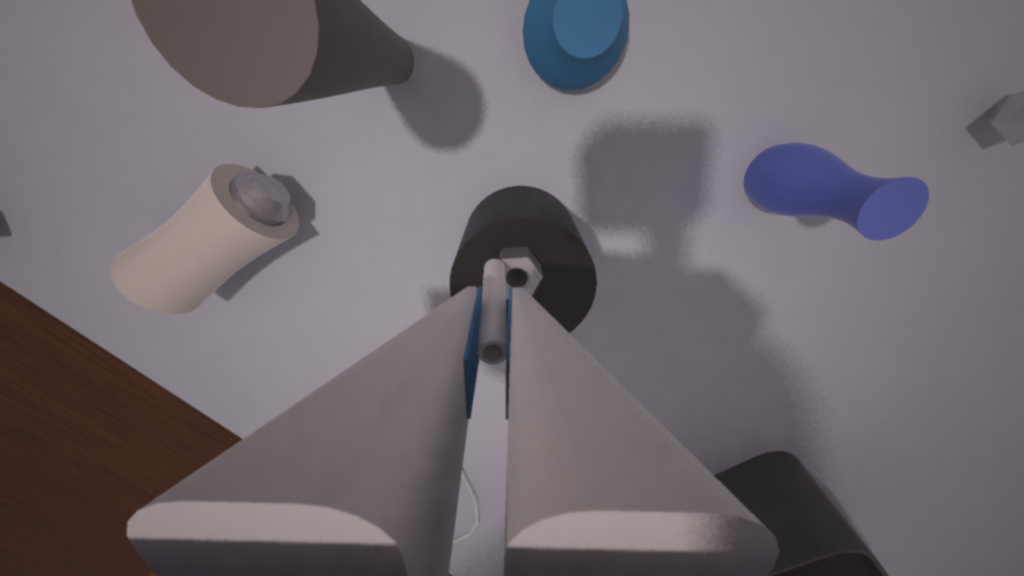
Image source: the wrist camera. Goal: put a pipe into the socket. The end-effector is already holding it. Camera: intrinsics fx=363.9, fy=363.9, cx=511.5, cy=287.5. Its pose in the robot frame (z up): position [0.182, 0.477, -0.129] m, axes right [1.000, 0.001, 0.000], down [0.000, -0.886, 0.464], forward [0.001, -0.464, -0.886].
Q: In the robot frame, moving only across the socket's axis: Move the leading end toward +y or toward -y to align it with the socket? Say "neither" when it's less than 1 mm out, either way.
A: -y

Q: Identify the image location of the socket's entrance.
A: [516, 279]

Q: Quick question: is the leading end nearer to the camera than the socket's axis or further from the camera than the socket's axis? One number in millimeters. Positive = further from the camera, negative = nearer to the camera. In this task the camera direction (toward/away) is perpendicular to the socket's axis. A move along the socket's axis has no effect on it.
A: -4.7

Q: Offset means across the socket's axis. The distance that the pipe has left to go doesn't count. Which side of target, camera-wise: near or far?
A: Near.

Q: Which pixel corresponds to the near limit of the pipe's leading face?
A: [494, 258]

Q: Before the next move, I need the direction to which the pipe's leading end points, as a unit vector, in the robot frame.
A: [-0.04, -0.02, -1.00]

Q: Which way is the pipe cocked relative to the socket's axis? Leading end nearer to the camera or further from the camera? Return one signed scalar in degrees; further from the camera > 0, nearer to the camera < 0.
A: 1

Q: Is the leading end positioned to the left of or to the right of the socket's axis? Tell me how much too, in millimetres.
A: left, 7.5 mm

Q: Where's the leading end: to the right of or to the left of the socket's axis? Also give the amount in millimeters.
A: left, 7.5 mm

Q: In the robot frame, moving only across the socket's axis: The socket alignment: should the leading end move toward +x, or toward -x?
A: +x

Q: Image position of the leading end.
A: [494, 268]

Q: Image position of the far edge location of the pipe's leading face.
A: [494, 277]

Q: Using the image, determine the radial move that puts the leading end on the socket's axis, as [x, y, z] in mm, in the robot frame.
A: [7.4, -4.9, 0.0]

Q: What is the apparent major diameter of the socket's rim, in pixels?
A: 22 px

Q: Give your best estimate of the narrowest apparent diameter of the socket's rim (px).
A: 20 px

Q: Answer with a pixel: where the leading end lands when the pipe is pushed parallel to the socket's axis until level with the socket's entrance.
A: [494, 266]

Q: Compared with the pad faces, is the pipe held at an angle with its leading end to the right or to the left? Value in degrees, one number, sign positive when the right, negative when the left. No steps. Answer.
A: -3

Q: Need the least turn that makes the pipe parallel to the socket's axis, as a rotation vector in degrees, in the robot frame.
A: [1, -2, 0]

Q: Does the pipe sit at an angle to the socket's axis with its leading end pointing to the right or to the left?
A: left

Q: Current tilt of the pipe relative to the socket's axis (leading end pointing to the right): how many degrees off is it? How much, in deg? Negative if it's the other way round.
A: -2

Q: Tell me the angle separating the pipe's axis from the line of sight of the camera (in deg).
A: 24 deg

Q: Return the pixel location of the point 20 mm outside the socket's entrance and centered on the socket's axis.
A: [517, 310]

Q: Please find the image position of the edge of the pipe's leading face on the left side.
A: [484, 268]

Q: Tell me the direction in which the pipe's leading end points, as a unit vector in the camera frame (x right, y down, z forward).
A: [-0.04, -0.45, 0.89]

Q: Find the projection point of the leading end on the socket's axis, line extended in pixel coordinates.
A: [516, 281]

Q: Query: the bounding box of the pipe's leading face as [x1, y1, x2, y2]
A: [484, 258, 504, 277]
